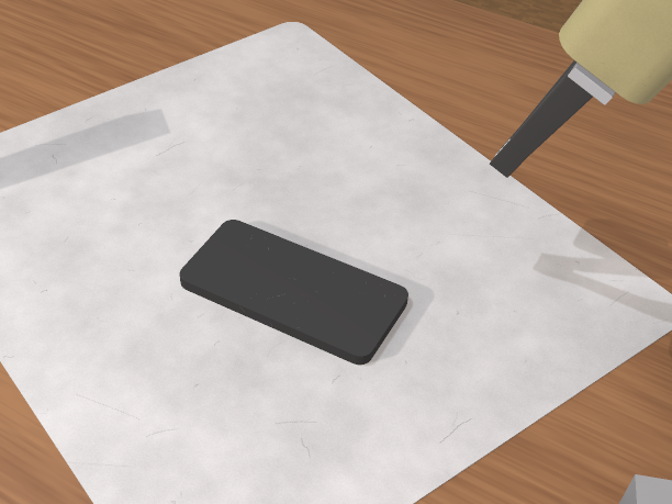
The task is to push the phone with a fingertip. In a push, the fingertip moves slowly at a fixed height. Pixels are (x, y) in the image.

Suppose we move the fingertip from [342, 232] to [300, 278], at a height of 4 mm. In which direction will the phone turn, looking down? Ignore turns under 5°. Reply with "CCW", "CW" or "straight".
straight
